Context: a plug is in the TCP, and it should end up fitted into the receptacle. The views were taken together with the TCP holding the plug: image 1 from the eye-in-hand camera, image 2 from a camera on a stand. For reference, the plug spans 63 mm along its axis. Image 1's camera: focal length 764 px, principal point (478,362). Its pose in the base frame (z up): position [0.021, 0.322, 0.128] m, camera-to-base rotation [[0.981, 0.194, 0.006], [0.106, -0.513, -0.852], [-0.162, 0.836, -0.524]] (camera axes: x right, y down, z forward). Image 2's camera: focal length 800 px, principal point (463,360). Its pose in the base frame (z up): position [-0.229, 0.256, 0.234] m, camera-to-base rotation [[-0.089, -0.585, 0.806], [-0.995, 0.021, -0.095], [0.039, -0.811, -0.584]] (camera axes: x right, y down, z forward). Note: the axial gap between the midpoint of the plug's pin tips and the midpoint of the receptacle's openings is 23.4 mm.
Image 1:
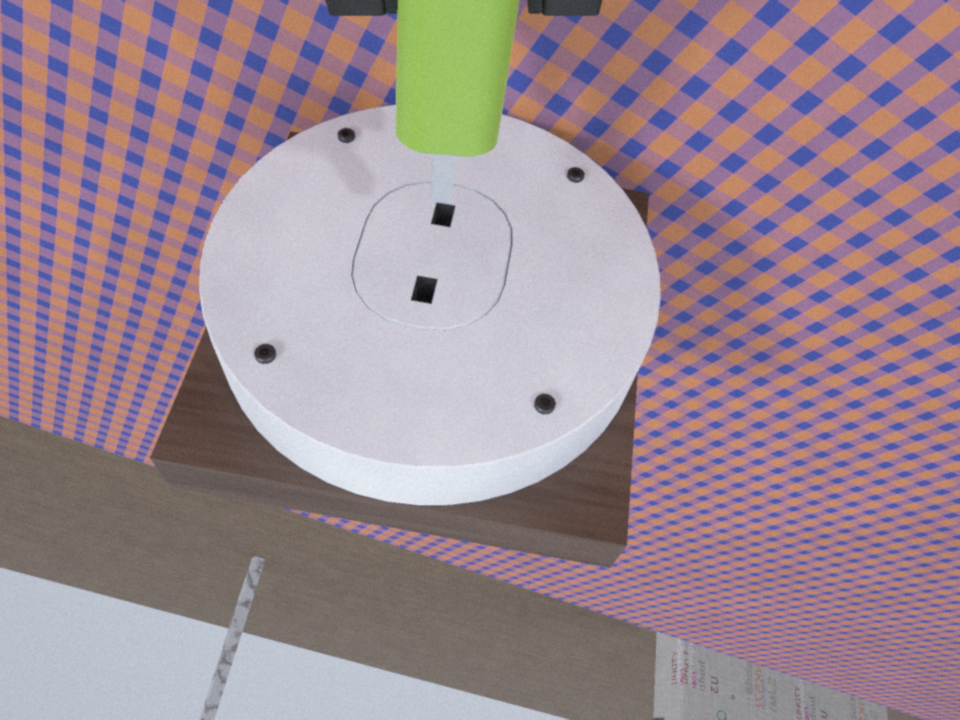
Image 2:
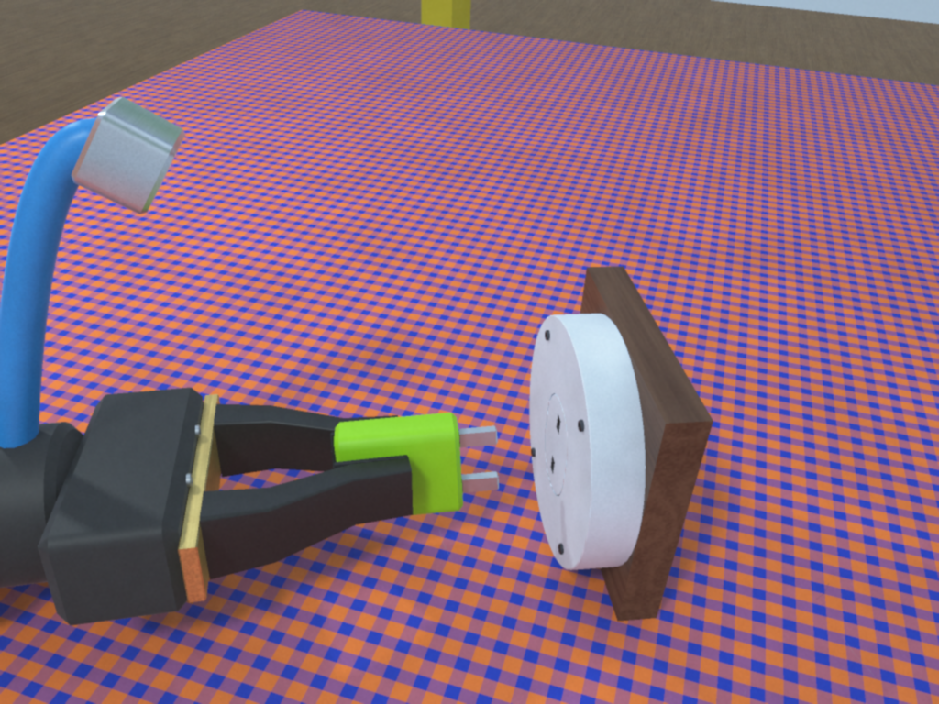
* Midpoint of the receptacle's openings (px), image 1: (434,250)
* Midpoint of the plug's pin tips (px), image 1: (442,155)
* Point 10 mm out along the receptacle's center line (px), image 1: (435,220)
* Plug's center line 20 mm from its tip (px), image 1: (449,67)
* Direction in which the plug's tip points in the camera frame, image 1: [-0.10, 0.57, 0.81]
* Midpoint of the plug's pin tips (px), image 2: (497,458)
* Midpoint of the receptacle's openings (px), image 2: (555,444)
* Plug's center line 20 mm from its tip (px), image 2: (448,462)
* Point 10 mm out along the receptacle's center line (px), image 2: (531,446)
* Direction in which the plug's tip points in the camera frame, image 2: [0.99, -0.08, 0.07]
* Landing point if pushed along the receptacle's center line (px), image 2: (554,454)
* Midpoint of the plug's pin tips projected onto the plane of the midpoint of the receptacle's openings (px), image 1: (439,232)

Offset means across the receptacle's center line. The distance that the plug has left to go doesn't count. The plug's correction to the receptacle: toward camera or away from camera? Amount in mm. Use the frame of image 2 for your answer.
Toward camera, 3.8 mm.

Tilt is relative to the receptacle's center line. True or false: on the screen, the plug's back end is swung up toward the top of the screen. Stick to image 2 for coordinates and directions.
False

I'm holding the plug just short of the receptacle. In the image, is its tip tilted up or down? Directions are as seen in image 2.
Up

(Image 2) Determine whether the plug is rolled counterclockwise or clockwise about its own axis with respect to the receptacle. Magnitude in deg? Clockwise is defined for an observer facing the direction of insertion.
9° counterclockwise

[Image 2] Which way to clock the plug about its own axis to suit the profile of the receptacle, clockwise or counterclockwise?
Clockwise

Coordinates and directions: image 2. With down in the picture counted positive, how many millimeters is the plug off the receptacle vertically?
3.9 mm

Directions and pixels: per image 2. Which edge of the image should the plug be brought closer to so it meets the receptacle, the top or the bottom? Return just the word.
top

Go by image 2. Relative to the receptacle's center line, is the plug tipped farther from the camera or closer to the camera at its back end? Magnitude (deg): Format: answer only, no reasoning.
4° farther

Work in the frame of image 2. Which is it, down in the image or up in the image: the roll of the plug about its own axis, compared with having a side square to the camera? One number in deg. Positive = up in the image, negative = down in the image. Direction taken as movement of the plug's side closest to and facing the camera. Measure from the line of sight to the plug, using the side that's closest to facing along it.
-34
